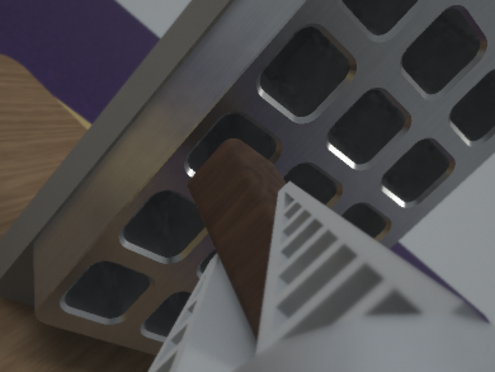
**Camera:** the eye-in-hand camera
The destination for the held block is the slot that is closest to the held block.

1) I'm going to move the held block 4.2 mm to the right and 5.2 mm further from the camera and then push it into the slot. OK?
Not yet. Swing the held block's back end 2° to the left, pivoting on its tip. Then make that move, and push it straight in.
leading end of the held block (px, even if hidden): x=232, y=176
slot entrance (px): x=234, y=156
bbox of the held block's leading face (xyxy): [184, 134, 277, 214]
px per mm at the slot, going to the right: 2.6
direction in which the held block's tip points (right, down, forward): [-0.37, -0.59, 0.72]
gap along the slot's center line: 16.7 mm
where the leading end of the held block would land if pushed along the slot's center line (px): x=219, y=151
